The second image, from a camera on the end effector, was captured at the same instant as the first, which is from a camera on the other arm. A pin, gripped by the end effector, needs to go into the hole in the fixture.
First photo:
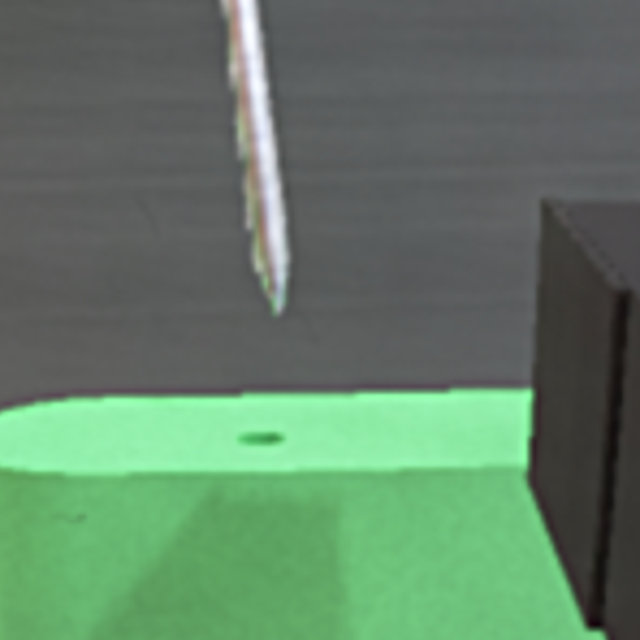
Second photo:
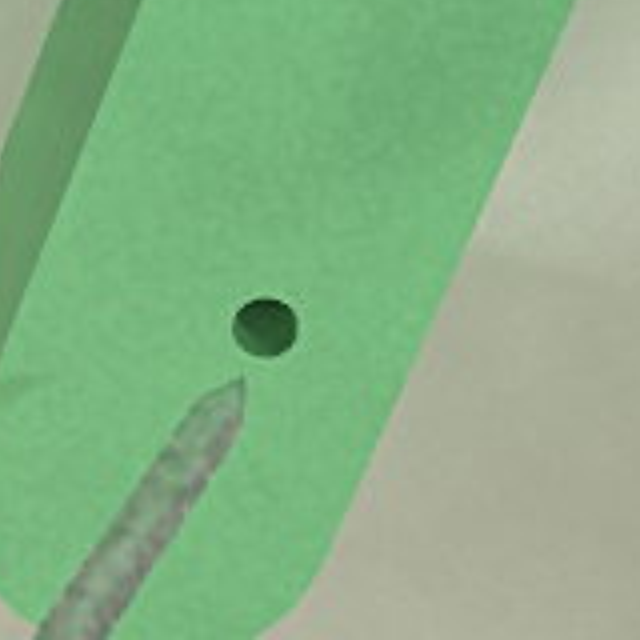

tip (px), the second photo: (243,379)

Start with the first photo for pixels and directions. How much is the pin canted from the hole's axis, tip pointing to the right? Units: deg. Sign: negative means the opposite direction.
+5.6
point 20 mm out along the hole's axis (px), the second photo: (282,512)
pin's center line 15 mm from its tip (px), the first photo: (256,142)
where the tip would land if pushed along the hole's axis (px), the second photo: (237,292)

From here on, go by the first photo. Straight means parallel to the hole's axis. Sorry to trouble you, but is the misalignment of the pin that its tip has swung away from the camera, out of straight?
No

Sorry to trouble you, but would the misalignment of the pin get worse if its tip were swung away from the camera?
No
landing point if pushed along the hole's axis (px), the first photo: (281,430)
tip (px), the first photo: (278,312)
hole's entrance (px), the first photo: (261,438)
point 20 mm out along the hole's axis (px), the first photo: (254,202)

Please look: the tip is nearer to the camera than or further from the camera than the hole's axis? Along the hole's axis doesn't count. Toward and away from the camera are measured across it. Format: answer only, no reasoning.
further
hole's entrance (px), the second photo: (265,328)

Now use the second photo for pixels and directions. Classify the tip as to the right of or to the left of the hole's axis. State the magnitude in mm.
left, 1.6 mm

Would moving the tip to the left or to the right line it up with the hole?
right
